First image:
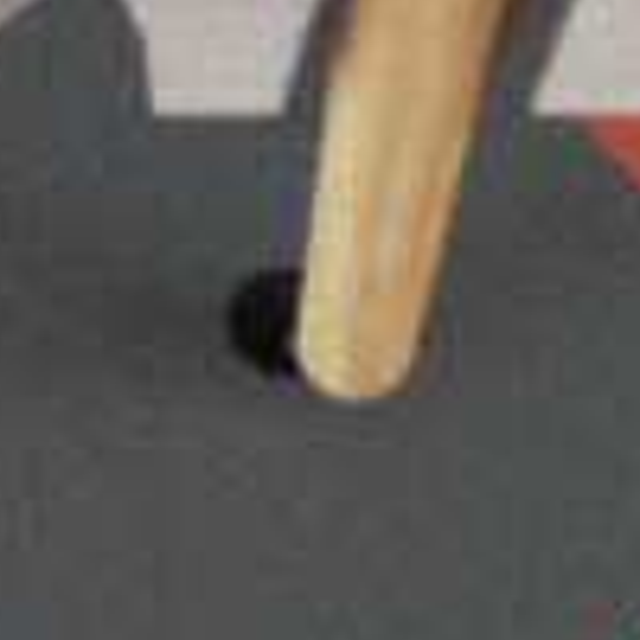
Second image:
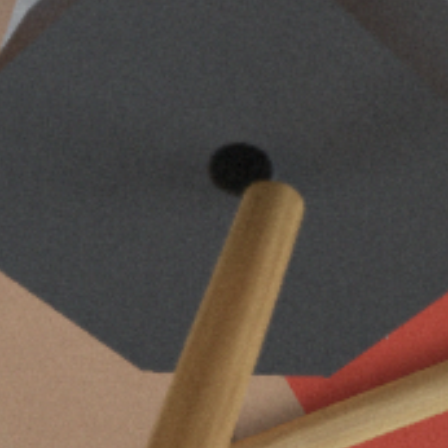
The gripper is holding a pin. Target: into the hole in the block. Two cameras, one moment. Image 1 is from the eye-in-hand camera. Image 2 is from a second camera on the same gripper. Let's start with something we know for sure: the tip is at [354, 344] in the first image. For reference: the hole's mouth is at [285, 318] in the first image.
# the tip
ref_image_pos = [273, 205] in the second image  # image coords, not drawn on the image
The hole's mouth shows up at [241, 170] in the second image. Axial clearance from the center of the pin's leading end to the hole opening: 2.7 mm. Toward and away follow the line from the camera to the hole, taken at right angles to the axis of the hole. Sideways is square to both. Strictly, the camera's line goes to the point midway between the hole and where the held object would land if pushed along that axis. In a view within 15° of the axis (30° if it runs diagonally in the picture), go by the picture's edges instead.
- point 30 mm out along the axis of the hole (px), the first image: [357, 117]
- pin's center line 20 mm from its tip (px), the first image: [379, 218]
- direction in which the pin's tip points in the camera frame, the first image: [0.07, 0.39, 0.92]
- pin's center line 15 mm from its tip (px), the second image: [230, 326]
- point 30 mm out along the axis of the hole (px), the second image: [161, 435]
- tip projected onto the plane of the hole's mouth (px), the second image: [278, 186]
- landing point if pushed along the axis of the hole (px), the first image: [348, 358]

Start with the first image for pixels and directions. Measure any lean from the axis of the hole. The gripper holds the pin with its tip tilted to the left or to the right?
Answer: The tip is tilted to the right.

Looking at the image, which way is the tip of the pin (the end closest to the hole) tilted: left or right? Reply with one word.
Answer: right

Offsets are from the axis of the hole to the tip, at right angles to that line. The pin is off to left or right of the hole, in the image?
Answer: Right

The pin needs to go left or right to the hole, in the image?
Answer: Left

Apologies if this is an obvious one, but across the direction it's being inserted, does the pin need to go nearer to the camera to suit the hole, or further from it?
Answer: further

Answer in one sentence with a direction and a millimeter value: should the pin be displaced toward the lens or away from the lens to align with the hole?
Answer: It should be displaced 0.7 mm away from the lens.

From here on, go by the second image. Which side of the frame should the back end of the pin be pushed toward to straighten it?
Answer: Right

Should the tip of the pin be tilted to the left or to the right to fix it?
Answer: The tip should be tilted to the left.

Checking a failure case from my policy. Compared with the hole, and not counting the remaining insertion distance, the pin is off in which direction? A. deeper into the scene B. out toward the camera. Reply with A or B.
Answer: A

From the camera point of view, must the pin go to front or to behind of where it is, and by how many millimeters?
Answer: To front, 0.9 mm
